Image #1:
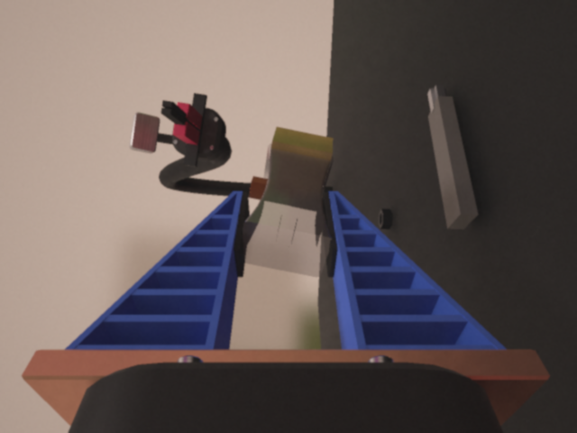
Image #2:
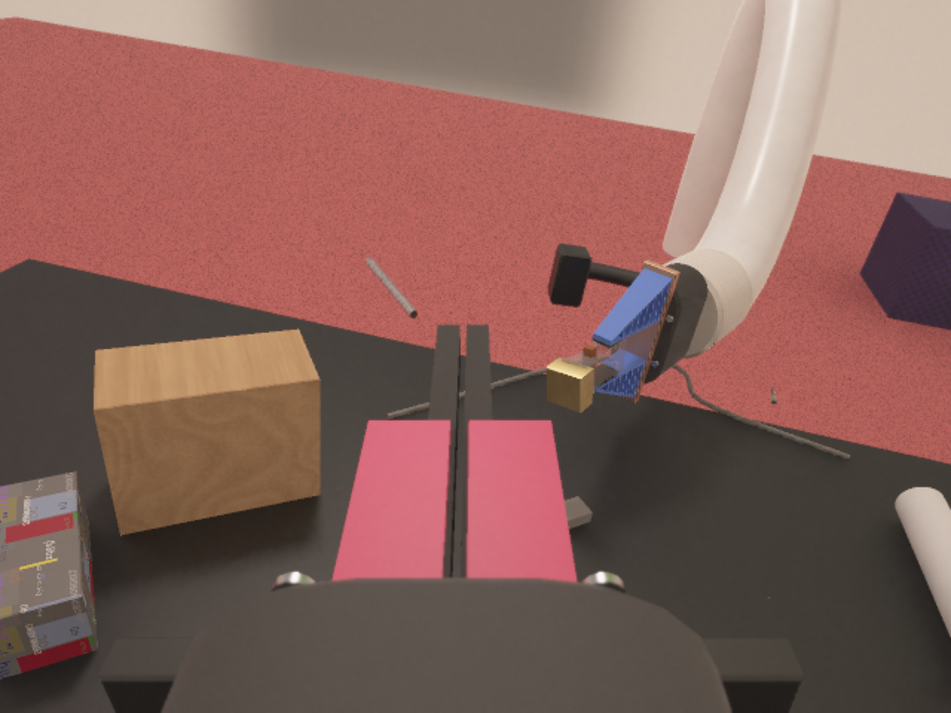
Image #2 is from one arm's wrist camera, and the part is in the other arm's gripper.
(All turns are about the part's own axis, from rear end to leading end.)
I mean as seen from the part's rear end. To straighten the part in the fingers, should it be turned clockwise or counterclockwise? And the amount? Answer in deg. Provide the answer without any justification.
9° counterclockwise
